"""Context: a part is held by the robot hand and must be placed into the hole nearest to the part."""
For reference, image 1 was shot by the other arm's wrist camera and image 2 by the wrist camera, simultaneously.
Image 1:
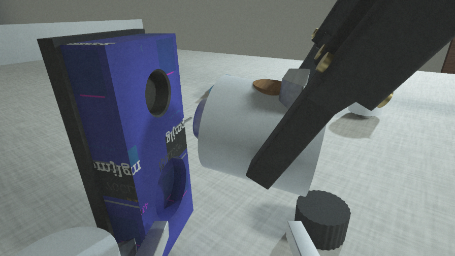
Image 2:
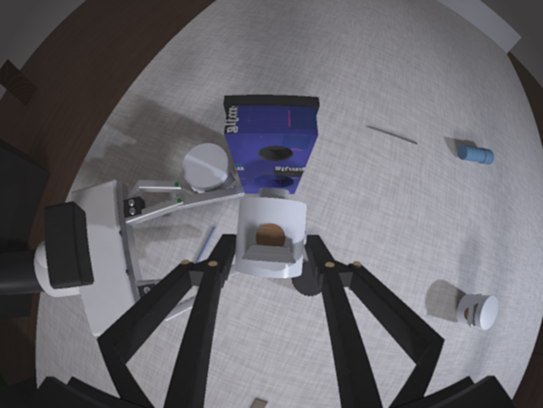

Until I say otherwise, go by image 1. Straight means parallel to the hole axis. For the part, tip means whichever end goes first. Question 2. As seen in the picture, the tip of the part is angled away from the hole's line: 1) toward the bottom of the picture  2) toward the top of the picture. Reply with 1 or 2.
2
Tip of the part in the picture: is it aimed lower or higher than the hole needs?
higher
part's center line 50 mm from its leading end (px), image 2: (268, 262)
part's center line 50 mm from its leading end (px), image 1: (303, 142)
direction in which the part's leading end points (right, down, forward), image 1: [-0.94, -0.22, 0.27]
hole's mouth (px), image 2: (275, 153)
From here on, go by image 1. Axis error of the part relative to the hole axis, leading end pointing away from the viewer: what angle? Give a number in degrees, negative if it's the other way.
1
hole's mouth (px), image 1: (159, 93)
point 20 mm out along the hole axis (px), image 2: (275, 181)
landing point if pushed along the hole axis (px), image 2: (274, 160)
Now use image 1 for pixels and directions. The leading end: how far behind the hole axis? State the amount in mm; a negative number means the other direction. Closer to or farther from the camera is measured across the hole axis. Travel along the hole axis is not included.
3.5
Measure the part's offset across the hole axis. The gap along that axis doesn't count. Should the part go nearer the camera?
Yes
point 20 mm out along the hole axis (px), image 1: (195, 96)
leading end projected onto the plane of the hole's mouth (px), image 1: (161, 114)
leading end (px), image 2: (274, 190)
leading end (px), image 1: (202, 118)
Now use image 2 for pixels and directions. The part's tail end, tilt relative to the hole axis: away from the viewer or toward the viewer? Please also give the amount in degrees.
away, 6°
